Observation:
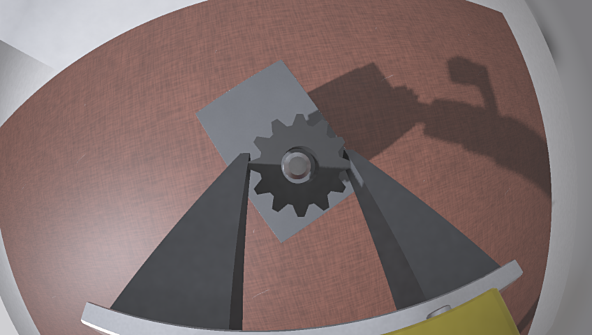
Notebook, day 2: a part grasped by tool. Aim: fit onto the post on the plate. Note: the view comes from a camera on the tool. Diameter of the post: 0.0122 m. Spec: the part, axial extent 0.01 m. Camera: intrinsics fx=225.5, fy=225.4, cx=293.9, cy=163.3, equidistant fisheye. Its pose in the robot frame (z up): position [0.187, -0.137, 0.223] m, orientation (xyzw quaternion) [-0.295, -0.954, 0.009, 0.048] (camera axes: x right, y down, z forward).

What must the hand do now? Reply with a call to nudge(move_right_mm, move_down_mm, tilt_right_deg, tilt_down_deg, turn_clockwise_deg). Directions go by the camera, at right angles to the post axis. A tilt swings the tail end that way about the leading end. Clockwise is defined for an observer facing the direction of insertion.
nudge(-0.1, -0.1, 0, 0, 0)
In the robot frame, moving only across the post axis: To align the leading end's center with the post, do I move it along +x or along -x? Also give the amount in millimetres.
0.0 mm
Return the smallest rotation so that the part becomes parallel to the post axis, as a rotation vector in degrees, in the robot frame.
[0, 0, 0]
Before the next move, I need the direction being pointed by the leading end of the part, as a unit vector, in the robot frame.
[0.00, 0.00, -1.00]
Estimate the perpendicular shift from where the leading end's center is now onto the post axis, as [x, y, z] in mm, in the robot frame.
[0.0, -0.1, 0.0]
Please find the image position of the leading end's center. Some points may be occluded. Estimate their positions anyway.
(298, 165)
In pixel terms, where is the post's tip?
(297, 165)
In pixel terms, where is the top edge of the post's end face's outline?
(297, 156)
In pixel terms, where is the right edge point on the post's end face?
(306, 165)
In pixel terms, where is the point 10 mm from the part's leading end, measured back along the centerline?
(300, 165)
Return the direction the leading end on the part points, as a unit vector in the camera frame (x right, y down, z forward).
[-0.09, 0.04, 1.00]
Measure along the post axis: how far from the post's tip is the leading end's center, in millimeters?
Hard to tell when looking along the axis: roughly 0 to 2 mm. A look from the side would help.
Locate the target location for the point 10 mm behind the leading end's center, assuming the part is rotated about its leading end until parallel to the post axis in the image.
(300, 165)
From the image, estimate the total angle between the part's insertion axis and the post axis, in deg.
0°
